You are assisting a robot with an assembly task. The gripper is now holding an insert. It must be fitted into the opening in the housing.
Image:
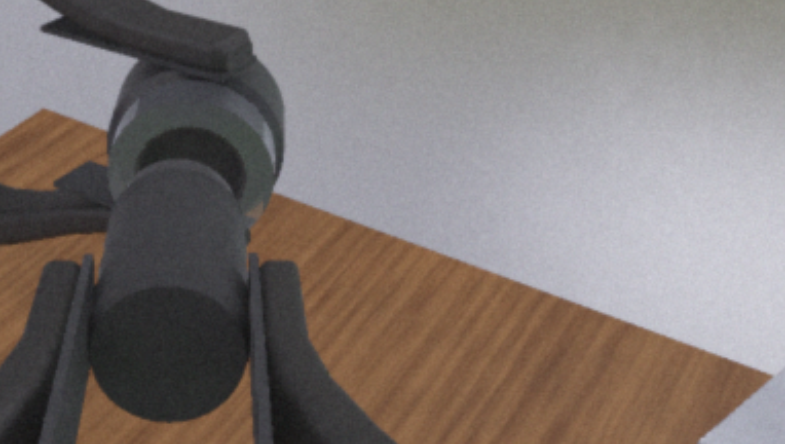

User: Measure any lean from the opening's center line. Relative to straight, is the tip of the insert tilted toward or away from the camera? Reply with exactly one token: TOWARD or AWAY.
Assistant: AWAY
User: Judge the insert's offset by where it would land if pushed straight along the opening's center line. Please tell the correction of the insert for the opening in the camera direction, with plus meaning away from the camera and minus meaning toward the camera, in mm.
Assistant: +7.8 mm
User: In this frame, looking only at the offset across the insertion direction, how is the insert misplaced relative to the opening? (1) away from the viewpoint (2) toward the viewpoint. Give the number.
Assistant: 2
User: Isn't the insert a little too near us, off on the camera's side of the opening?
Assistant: Yes
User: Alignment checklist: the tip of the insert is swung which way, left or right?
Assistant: left
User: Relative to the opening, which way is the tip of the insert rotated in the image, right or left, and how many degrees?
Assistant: Left, 2 degrees
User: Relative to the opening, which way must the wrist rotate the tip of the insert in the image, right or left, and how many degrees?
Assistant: Right, 2 degrees
